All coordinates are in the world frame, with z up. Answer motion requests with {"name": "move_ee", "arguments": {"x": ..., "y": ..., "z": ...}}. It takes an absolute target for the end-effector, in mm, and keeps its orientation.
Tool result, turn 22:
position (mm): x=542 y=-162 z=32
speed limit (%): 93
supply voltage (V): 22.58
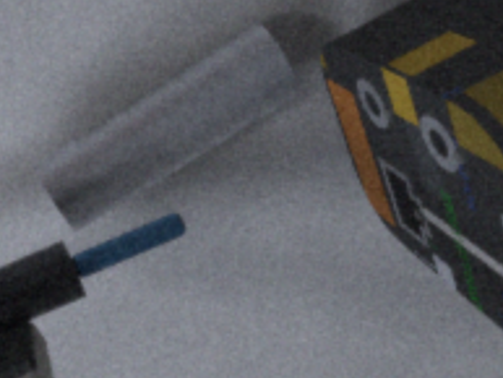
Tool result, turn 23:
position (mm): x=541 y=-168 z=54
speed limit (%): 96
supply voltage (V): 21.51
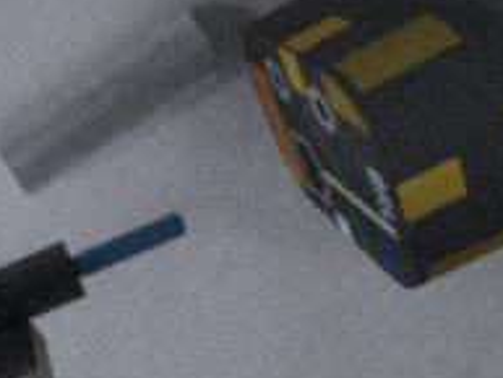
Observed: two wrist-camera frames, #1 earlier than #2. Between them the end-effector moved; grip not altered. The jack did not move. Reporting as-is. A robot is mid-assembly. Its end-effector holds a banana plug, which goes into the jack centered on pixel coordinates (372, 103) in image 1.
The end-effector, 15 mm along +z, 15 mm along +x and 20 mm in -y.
{"name": "move_ee", "arguments": {"x": 556, "y": -188, "z": 69}}
